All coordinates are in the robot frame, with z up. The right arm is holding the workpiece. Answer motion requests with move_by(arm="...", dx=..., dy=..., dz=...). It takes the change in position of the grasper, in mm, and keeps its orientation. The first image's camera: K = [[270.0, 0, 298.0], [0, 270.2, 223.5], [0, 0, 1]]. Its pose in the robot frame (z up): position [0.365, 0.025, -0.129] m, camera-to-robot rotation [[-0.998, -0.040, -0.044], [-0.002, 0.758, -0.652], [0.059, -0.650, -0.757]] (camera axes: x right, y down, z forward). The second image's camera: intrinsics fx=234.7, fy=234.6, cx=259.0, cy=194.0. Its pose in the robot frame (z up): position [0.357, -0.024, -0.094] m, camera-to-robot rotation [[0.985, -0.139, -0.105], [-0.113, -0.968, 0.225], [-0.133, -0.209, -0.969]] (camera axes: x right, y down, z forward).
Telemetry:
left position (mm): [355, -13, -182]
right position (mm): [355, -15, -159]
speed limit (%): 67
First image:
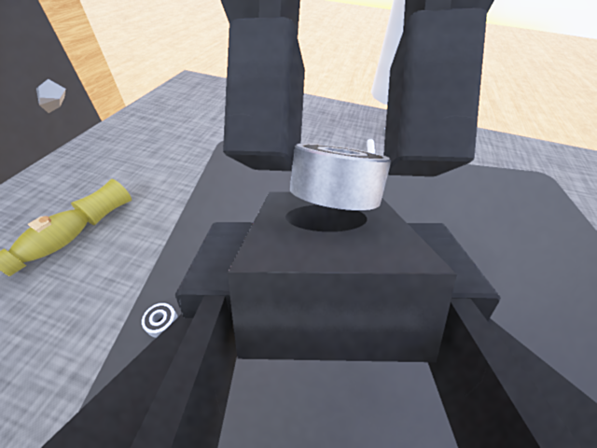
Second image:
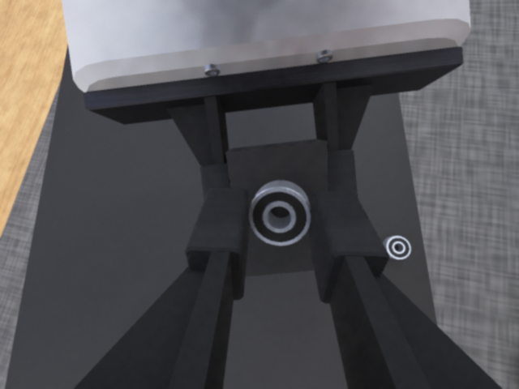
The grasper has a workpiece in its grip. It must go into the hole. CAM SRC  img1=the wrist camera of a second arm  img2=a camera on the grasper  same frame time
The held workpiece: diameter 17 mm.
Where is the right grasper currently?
[355, -15, -159]

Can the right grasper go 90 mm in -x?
move_by(arm="right", dx=-90, dy=0, dz=0)
